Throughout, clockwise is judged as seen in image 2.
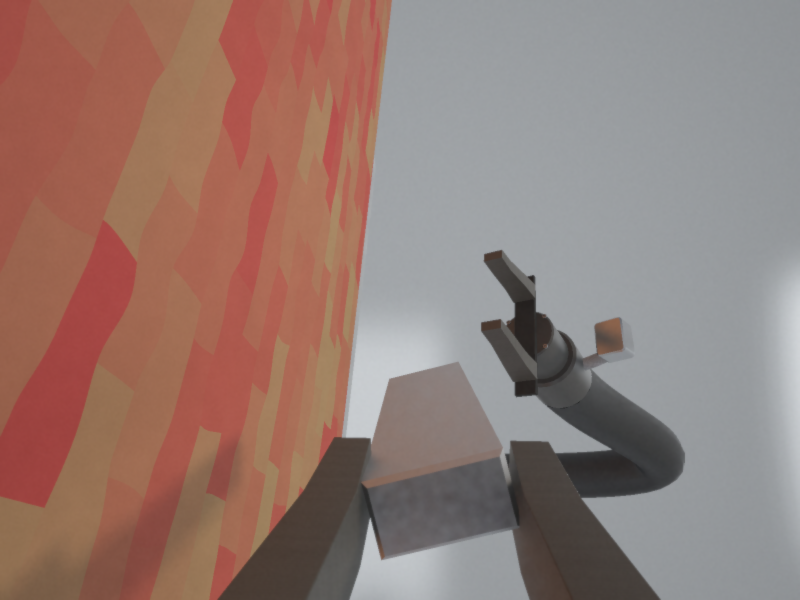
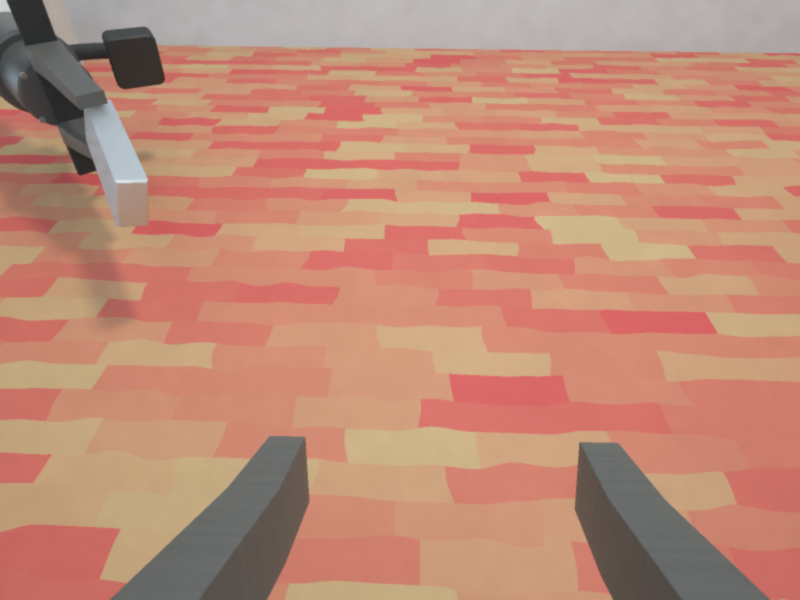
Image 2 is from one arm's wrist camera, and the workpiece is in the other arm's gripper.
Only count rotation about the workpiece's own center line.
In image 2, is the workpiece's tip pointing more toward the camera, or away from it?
toward
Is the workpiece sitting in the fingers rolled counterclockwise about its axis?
no
